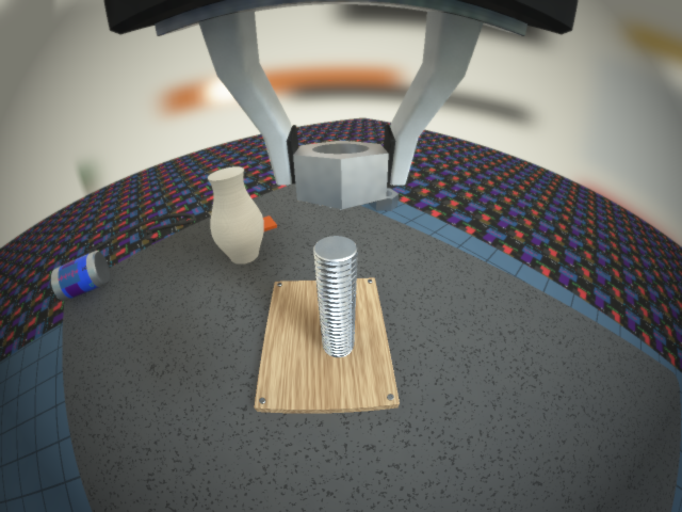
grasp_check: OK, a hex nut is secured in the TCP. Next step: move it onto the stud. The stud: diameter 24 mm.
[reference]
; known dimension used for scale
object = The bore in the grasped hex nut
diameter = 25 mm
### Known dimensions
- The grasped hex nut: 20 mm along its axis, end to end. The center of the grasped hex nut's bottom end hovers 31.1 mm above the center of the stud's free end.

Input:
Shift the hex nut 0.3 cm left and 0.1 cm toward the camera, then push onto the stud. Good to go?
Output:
Not yet. Tilt the hex nut's tail end 3° toward the camera, pivoting on its leading end. Then make that move, and push it straight on.

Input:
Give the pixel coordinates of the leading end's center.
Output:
(341, 190)

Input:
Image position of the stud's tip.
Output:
(335, 247)

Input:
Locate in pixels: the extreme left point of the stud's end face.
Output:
(314, 247)

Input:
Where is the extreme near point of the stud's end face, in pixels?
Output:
(335, 259)

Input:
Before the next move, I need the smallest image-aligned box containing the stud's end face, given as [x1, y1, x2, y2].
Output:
[314, 235, 356, 259]

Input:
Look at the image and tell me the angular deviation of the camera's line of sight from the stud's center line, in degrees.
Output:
55°

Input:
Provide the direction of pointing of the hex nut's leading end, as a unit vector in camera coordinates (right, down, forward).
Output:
[0.02, 0.83, 0.56]

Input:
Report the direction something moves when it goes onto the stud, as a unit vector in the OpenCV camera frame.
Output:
[0.01, 0.80, 0.60]

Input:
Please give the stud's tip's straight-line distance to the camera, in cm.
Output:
14.0 cm

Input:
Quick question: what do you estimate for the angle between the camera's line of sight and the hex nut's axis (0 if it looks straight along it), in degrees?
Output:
70°

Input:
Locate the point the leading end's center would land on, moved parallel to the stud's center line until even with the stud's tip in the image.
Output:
(342, 245)
